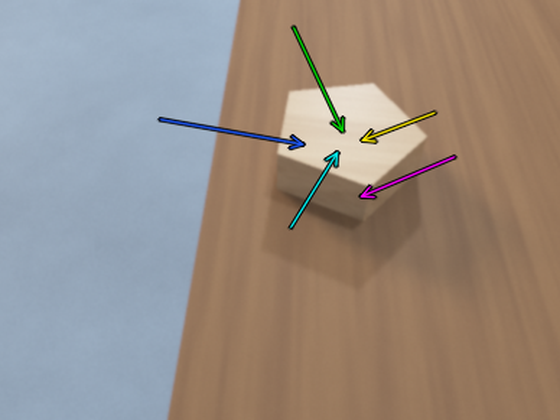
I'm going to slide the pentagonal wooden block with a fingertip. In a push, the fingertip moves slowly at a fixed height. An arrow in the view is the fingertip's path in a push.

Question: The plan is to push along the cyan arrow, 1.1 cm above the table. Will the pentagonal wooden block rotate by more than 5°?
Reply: No.
